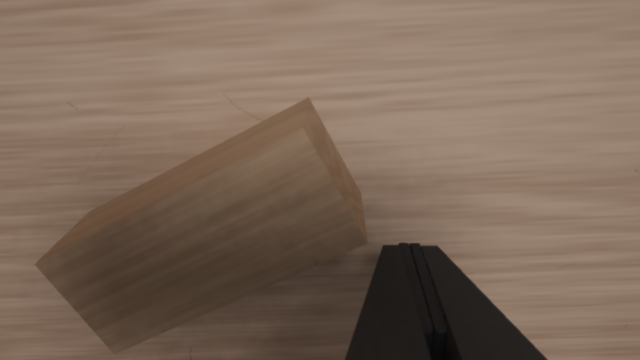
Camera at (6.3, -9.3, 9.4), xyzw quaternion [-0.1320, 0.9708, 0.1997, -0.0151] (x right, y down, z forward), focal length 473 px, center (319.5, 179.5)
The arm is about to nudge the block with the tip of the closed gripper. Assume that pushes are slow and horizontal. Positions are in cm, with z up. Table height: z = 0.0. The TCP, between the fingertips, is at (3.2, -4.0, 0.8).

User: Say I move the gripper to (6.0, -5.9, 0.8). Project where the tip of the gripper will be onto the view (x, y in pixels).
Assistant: (300, 163)

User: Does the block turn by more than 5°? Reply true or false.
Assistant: true
